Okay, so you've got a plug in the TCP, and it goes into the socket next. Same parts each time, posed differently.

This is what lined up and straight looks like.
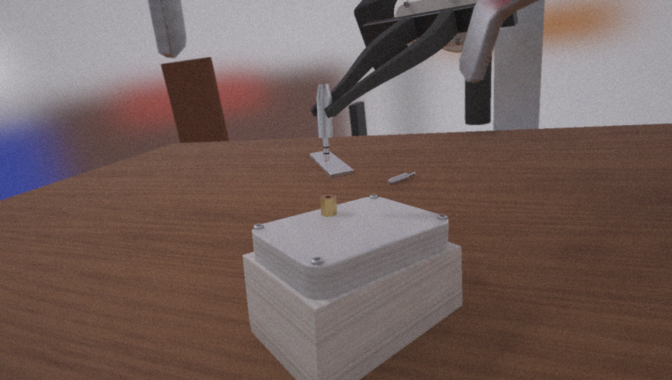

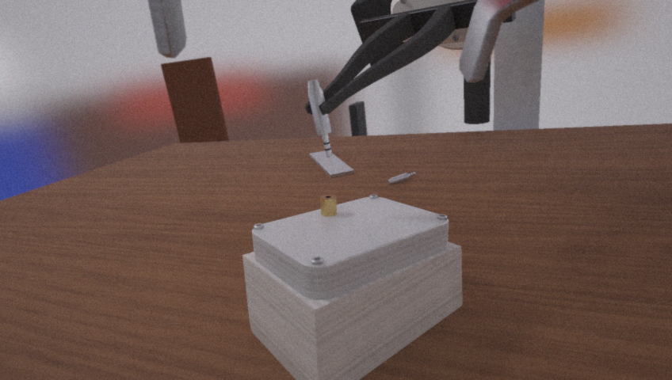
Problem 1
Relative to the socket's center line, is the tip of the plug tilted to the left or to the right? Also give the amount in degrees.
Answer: Right, 10 degrees
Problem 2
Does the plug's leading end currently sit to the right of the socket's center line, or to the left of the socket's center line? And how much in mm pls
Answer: Right, 1.8 mm
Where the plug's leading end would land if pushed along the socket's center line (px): (331, 198)

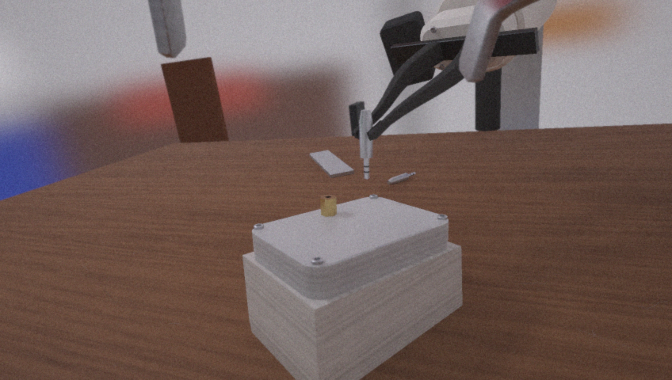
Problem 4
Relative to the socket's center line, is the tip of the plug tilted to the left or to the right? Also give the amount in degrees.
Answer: 0 degrees
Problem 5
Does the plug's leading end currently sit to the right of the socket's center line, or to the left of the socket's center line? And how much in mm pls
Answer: Right, 24.1 mm
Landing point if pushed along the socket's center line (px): (366, 187)

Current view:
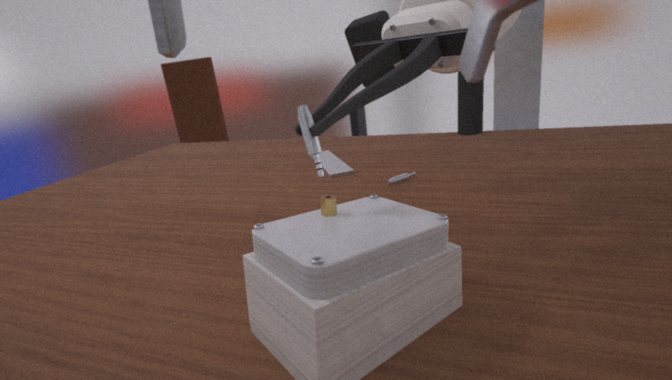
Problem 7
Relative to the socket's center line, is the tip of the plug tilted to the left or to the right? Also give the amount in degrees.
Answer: Right, 13 degrees
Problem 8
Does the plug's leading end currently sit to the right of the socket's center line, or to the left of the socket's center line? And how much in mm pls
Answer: Left, 3.4 mm
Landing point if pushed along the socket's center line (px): (322, 196)

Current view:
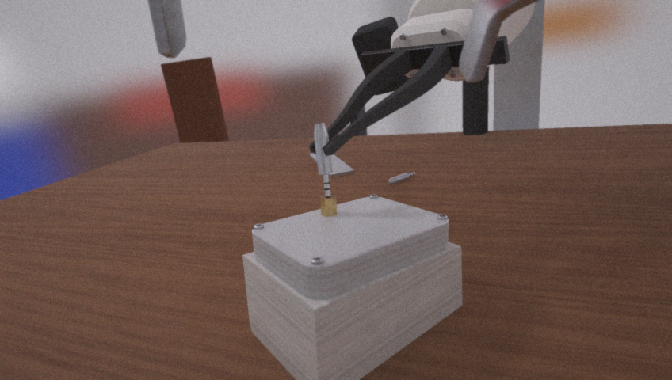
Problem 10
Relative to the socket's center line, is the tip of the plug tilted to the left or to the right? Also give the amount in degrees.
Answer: Right, 4 degrees
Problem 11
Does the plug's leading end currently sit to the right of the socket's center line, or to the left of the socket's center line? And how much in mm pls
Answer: 0.0 mm
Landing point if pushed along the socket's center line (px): (328, 196)
